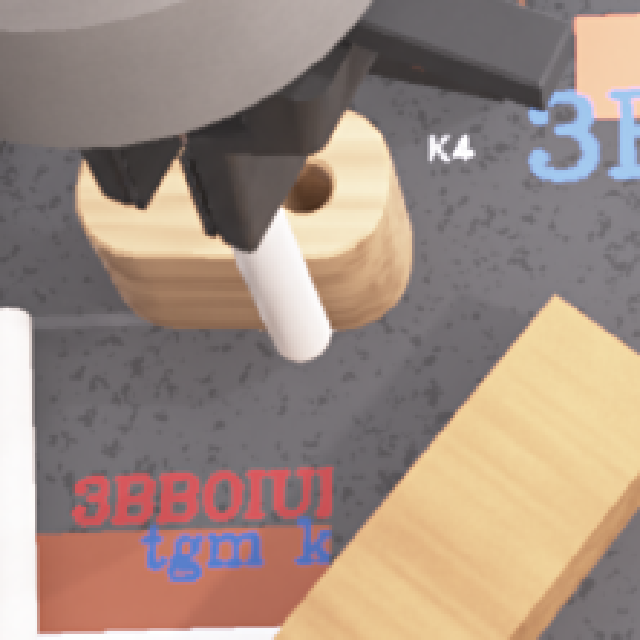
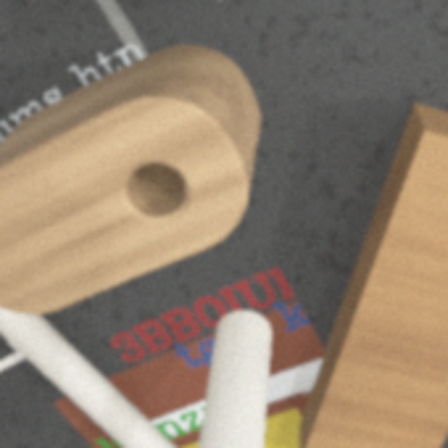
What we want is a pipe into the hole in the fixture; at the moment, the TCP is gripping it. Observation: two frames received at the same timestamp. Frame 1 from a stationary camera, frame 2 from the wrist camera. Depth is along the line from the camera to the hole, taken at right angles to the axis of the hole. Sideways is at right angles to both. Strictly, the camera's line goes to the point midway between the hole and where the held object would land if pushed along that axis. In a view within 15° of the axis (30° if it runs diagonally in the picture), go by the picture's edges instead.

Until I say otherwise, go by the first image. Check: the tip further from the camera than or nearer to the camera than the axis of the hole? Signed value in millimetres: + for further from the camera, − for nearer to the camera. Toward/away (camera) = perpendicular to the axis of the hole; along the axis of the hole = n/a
-25.8

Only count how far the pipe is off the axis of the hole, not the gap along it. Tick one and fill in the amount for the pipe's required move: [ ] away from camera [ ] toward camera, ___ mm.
Away from camera, 25.8 mm

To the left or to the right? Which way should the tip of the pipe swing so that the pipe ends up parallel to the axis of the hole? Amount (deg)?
0°
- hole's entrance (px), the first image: (303, 186)
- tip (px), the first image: (301, 334)
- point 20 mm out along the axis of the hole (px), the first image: (283, 133)
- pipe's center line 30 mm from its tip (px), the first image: (269, 258)
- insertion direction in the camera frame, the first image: [0.08, 0.53, 0.85]
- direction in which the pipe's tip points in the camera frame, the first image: [0.08, 0.53, 0.85]
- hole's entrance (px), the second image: (155, 193)
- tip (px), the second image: (244, 332)
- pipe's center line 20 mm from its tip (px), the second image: (234, 414)
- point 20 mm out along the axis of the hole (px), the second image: (129, 259)
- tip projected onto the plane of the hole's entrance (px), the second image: (245, 318)
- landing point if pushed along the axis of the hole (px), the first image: (305, 343)

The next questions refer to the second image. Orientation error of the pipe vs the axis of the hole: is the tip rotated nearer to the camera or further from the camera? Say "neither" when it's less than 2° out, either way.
neither

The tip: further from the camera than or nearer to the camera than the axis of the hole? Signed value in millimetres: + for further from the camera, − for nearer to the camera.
19.8

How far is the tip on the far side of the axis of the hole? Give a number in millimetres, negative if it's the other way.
19.8
